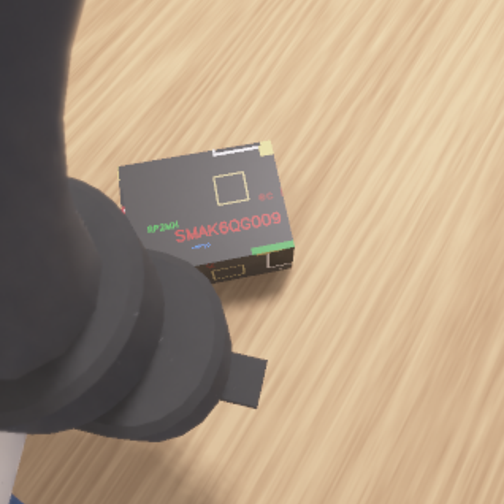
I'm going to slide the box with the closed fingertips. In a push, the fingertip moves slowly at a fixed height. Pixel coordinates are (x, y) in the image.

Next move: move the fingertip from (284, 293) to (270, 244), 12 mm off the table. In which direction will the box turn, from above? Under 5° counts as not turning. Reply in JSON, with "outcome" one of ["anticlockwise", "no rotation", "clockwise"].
{"outcome": "anticlockwise"}
